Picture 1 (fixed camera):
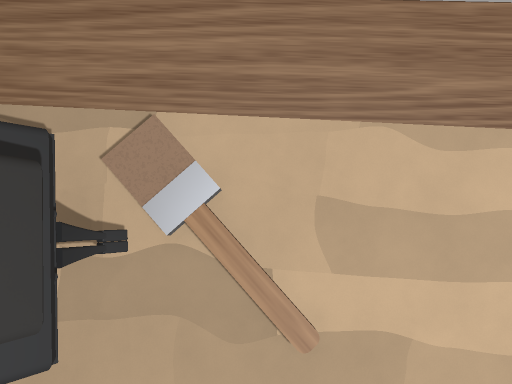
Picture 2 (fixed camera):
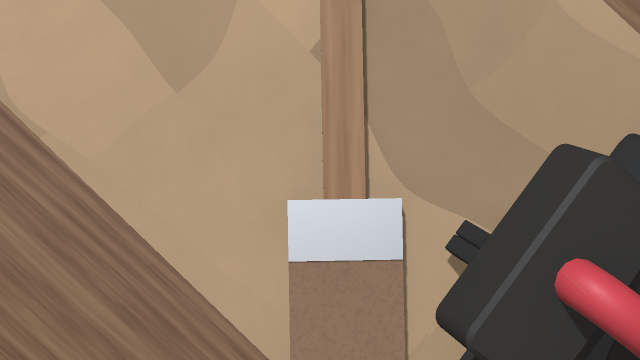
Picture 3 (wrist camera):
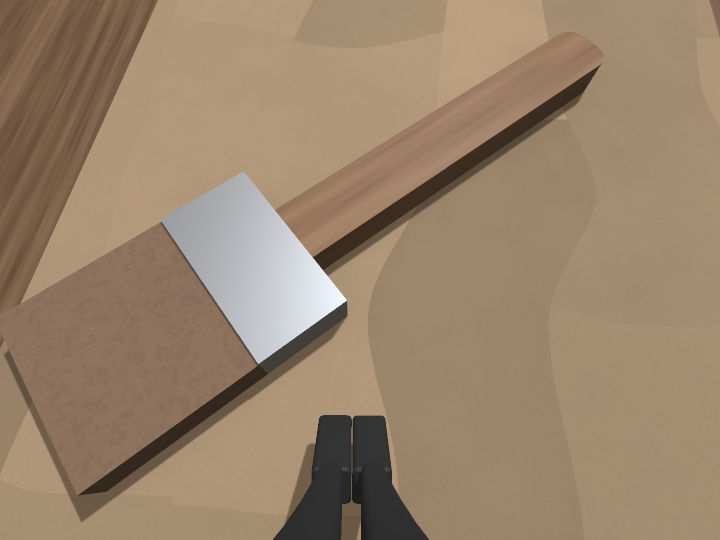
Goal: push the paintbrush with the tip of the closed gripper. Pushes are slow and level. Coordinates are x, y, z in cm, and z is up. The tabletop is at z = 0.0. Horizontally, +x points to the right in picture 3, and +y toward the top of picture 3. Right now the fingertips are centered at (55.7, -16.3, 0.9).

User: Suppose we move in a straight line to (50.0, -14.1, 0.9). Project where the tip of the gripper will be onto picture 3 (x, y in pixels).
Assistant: (123, 334)

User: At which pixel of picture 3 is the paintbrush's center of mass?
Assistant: (306, 236)

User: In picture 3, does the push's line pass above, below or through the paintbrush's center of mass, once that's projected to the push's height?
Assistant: Below it

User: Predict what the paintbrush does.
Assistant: It slides, and turns clockwise by about 15° (seen from above).

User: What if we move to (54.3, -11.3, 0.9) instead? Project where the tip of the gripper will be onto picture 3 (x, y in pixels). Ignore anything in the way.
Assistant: (301, 235)
